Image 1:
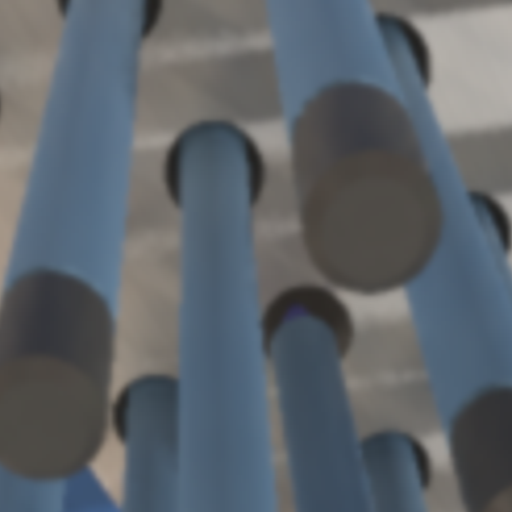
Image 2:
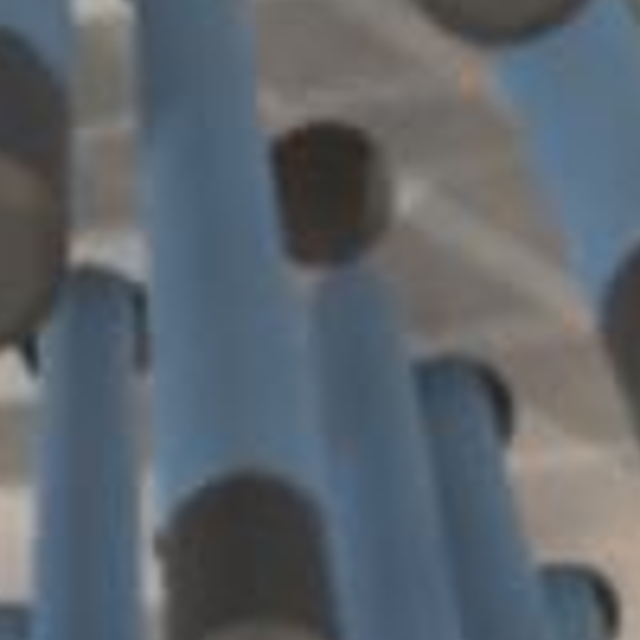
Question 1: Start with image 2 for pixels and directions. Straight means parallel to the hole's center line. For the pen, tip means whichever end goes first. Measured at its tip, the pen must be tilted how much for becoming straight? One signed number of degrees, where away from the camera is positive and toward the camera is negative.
-2°

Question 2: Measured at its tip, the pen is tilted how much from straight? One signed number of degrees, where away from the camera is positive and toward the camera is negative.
+2°

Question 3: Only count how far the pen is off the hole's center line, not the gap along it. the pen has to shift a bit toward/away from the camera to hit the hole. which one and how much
toward, 4.0 mm

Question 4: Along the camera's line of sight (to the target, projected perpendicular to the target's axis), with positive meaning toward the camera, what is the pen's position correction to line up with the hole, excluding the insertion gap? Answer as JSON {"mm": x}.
{"mm": 4.0}
